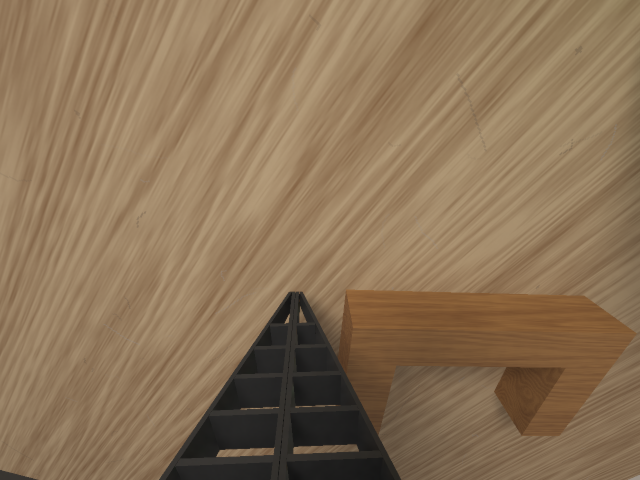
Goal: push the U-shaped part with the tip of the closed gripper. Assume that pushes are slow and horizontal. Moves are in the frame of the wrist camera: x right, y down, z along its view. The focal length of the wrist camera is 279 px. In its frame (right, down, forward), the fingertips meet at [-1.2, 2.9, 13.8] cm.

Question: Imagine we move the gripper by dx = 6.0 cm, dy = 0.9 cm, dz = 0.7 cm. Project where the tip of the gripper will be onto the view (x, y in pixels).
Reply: [413, 313]

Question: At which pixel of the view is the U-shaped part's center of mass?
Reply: [464, 354]

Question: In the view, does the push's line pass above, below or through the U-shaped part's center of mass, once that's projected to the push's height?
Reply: Above it

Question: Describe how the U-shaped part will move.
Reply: It slides, and turns clockwise by about 5° (seen from above).
